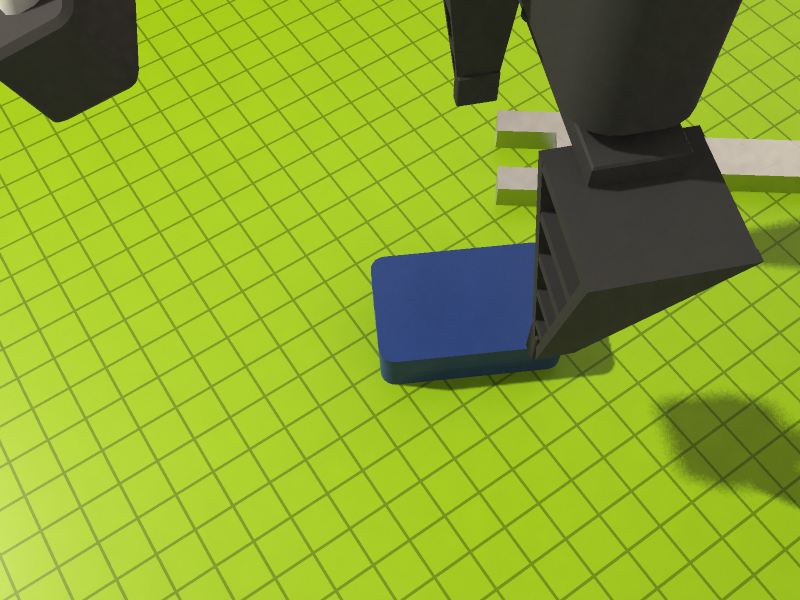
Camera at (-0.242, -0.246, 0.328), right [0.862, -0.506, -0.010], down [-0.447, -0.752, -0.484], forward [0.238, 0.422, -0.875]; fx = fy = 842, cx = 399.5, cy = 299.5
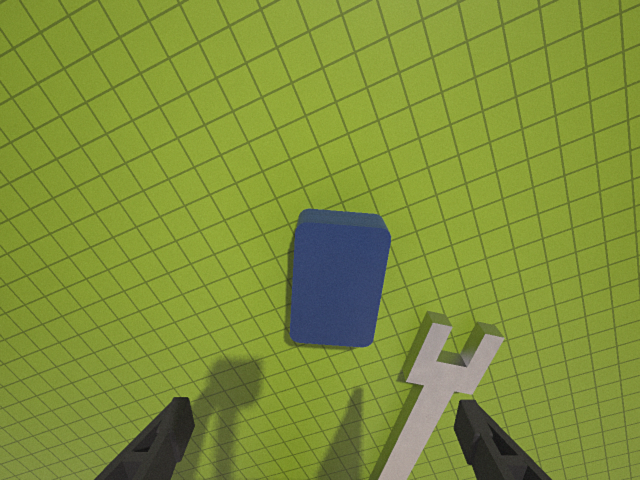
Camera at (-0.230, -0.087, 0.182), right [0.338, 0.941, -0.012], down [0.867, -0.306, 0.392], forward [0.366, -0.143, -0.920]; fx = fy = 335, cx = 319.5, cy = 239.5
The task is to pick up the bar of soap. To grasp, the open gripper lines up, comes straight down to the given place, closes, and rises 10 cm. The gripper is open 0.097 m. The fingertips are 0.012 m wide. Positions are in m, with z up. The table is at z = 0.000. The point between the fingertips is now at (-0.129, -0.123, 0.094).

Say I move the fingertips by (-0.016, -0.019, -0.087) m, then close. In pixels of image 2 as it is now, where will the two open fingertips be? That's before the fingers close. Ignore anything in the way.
(204, 276) and (366, 276)

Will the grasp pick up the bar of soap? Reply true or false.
false

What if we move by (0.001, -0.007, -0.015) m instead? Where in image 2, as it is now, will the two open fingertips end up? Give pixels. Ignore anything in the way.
(192, 385) and (426, 387)

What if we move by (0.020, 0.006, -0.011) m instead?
(237, 417) and (469, 419)

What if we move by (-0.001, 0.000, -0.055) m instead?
(230, 318) and (416, 319)

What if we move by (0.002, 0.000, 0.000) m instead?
(195, 415) and (456, 417)

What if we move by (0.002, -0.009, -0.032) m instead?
(202, 359) and (412, 360)

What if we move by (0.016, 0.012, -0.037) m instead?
(258, 361) and (458, 363)
